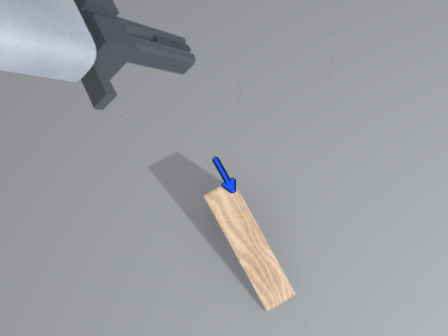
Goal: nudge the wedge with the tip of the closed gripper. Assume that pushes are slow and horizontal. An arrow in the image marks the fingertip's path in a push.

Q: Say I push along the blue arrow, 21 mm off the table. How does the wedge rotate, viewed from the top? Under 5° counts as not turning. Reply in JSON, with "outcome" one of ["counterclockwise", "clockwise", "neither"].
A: {"outcome": "neither"}
